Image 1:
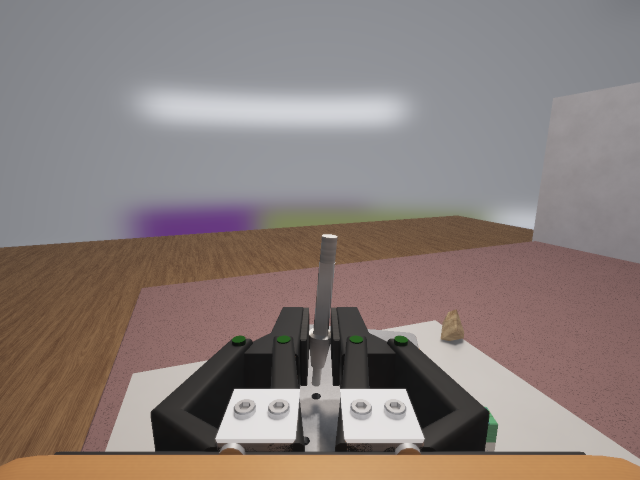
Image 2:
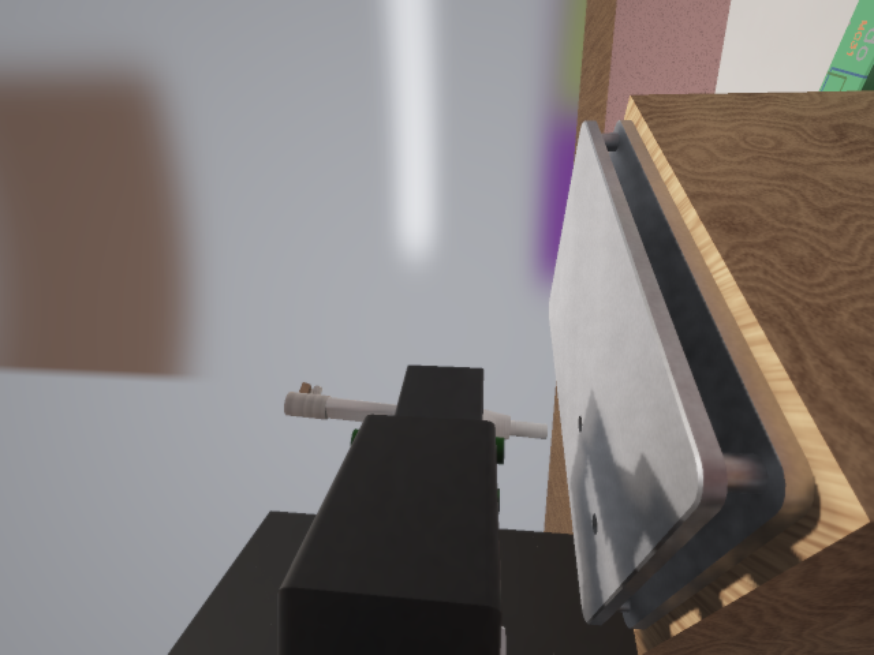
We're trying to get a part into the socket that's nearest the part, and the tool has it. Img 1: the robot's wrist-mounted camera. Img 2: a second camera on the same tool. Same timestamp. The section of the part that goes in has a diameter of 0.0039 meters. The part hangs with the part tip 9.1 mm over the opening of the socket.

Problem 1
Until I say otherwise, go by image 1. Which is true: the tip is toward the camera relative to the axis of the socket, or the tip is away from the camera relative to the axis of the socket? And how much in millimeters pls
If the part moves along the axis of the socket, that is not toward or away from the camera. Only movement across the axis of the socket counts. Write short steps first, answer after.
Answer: Image 1: tip at (315,383), socket at (316,396)
Image 2: tip at (546,431), socket at (580,424)
Let g be the gap along the axis, d the offset away from image 1's camera, and s the offset to the right in image 1
s ≈ 0.0 mm
In image 1 it looks 5.1 mm out along the axis: 0.78 g + 0.62 d = 5.1
In image 2 it looks 2.4 mm across the axis (down is positive): -0.73 d - 0.68 s = 2.4
Solving: g = 9.2 mm, d = -3.3 mm
Answer: 3.3 mm toward

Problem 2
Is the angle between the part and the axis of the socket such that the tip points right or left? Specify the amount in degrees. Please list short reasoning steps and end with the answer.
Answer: Tip at (315,383)
50 mm back along its center line: (325,278)
If it were straight, that would be at (315,278)
The difference has a component of 10.1 px right
At about 2.4 px/mm, that's 10.1 / 2.4 = 4.2 mm
Its rear end leans asin(4.2 / 50) = 5° that way, so its tip points left
Answer: 5° left
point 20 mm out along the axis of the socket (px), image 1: (315,357)
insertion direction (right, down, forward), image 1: [0.00, 0.98, 0.22]
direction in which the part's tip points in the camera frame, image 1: [-0.08, 0.97, 0.22]
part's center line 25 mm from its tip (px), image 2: (450,421)
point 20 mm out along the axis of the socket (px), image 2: (503,419)
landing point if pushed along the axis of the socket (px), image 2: (582,433)
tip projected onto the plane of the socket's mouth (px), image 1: (316,401)

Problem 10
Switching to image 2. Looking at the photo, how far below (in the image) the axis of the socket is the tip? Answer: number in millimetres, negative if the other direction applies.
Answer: 2.5

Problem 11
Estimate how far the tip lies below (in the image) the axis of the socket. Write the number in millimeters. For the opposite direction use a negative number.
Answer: 2.5
